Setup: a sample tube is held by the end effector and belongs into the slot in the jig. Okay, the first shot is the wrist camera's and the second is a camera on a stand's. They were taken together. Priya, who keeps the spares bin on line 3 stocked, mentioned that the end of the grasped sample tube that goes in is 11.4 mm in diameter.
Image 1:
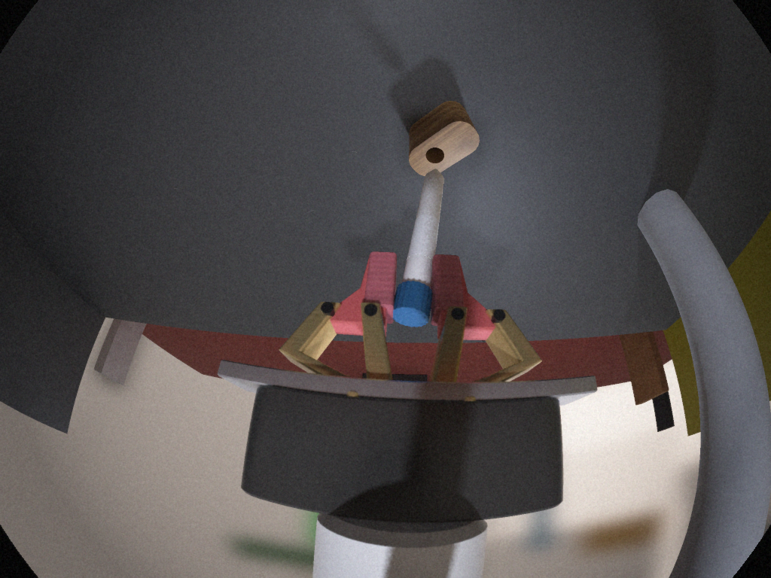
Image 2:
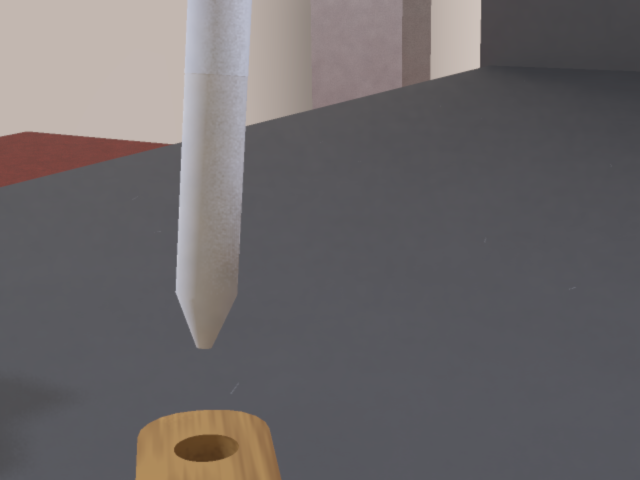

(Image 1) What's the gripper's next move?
Swing the sample tube's tail end 8 deg right, pivoting on its tip. Shift the sample tube 1.0 mm right. Then slide it straight in.
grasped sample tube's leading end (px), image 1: [435, 170]
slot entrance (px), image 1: [435, 155]
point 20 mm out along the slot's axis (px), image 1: [437, 170]
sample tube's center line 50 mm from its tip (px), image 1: [427, 223]
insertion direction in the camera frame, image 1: [0.07, -0.82, 0.57]
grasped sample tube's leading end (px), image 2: [204, 347]
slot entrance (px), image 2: [206, 447]
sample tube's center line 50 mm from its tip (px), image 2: [216, 77]
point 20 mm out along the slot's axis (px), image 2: [202, 348]
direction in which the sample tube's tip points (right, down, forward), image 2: [-0.06, 0.99, 0.13]
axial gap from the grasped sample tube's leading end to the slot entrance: 19.9 mm
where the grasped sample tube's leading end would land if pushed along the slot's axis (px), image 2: [208, 445]
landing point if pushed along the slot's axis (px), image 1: [433, 155]
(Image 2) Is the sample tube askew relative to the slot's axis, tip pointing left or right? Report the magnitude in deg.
left, 5 deg
